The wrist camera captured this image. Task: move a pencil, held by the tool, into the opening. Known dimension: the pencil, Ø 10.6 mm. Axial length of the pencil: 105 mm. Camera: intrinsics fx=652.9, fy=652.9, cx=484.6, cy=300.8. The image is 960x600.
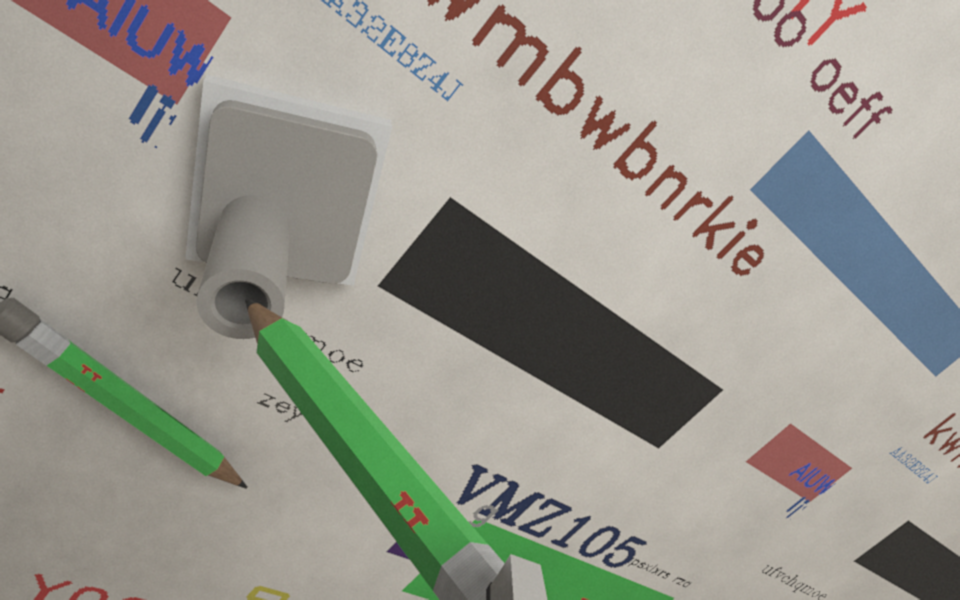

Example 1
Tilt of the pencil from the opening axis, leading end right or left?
Left
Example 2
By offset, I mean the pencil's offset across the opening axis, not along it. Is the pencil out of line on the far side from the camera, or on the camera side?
On the camera side, 2.5 mm.
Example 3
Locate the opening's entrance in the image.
(241, 305)
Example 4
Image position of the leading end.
(247, 300)
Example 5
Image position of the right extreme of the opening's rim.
(267, 309)
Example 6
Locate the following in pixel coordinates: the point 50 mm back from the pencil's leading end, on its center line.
(351, 430)
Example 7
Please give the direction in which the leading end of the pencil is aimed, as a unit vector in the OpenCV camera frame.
[-0.61, -0.48, 0.63]
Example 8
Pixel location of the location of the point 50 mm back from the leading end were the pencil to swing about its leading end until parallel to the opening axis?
(221, 455)
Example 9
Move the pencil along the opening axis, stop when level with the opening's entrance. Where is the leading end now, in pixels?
(247, 297)
